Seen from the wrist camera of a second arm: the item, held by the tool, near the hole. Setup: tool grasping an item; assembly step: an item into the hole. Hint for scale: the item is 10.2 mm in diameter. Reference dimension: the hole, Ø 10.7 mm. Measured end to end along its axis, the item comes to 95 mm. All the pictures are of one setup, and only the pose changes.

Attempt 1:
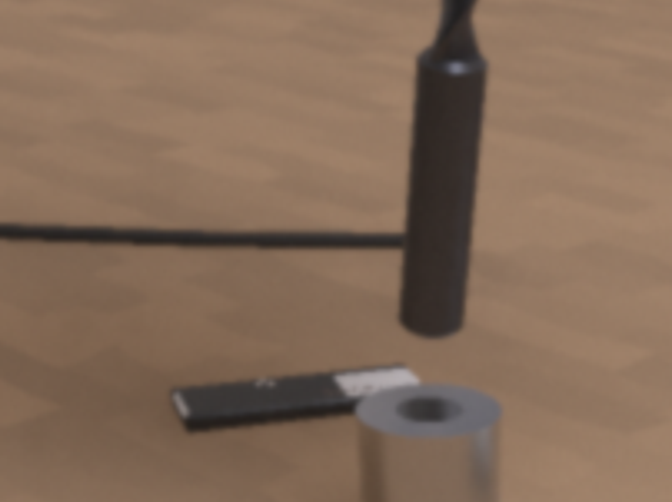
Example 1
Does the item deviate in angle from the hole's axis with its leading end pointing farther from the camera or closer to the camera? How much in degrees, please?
farther, 7°
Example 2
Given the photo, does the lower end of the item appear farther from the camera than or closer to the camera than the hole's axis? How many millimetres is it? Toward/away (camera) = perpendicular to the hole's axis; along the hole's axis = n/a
farther, 3.4 mm
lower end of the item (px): (430, 327)
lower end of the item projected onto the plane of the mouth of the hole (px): (430, 401)

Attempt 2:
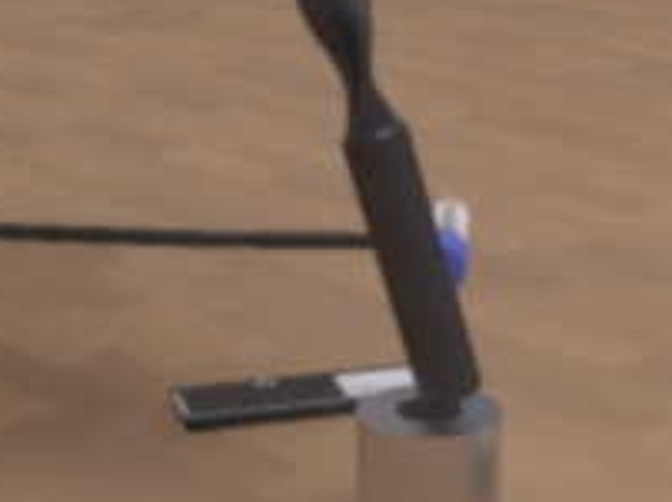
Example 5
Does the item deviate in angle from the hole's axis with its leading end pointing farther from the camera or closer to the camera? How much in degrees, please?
closer, 1°
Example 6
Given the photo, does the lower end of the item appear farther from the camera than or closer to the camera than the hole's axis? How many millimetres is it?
closer, 1.3 mm
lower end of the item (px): (452, 396)
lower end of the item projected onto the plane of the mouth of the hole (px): (452, 412)

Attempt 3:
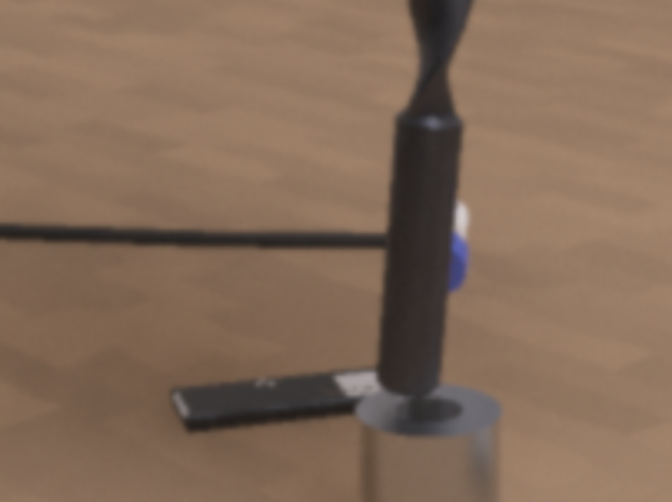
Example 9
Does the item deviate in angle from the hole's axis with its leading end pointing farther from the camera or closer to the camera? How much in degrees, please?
closer, 1°
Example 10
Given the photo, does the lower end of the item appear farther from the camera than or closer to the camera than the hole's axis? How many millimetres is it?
farther, 3.2 mm
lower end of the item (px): (407, 388)
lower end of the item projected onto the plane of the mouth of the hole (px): (407, 401)

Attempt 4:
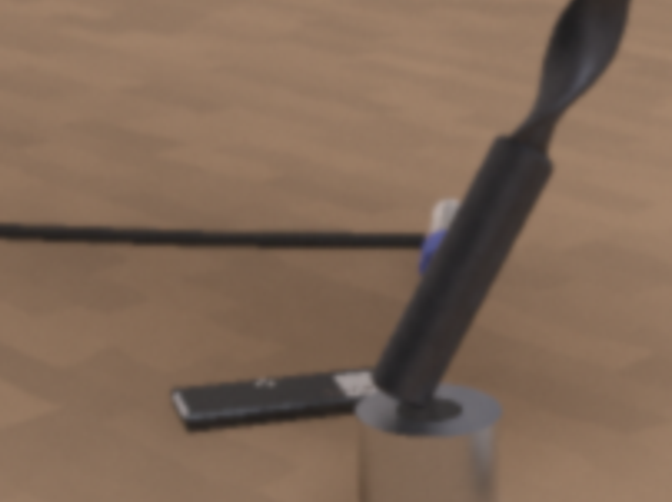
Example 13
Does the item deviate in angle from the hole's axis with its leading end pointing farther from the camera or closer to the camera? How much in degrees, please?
closer, 13°
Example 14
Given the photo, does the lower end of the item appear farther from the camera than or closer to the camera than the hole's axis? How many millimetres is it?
closer, 0.2 mm
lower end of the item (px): (395, 396)
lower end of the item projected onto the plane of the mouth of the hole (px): (396, 410)

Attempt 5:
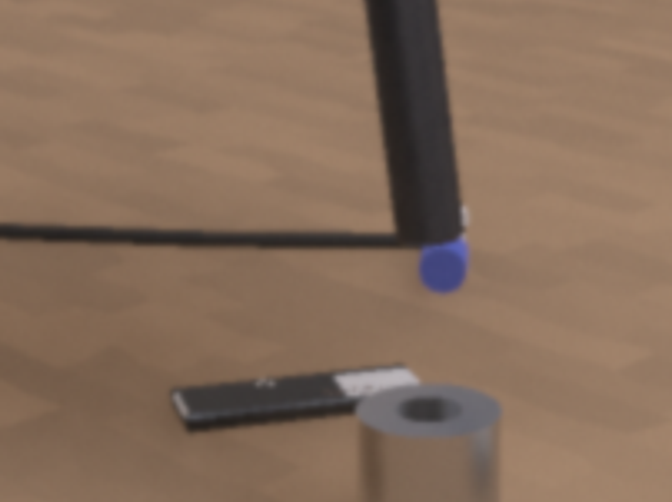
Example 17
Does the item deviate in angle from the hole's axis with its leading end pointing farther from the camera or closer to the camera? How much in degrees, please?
closer, 7°
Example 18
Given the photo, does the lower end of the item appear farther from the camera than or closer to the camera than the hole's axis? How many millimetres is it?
closer, 6.9 mm
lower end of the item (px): (431, 242)
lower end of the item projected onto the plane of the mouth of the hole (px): (431, 426)

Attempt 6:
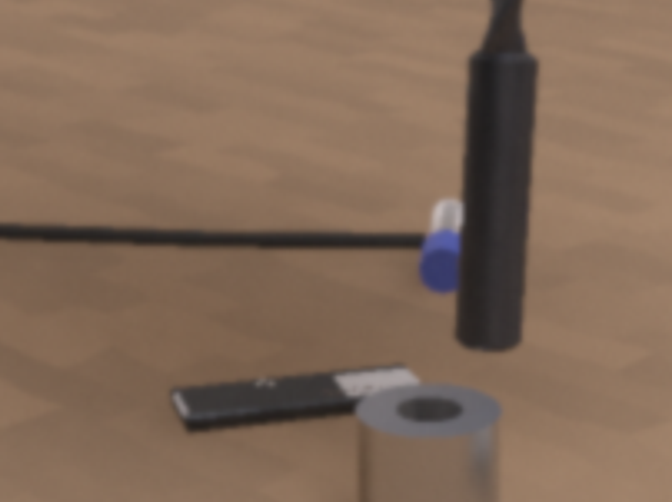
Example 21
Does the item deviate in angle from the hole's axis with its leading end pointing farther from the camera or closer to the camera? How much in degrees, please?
closer, 8°
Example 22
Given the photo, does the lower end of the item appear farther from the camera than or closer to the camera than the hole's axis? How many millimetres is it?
closer, 3.3 mm
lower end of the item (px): (487, 346)
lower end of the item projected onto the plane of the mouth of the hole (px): (486, 418)

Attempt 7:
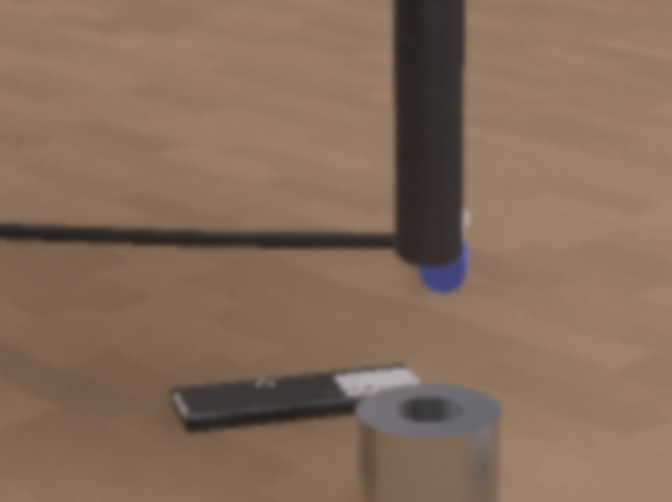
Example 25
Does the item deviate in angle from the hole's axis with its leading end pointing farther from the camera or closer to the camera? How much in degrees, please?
0°
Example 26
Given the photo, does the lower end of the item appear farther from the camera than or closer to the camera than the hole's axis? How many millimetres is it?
0.0 mm
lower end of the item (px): (429, 259)
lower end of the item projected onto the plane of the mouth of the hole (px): (429, 409)
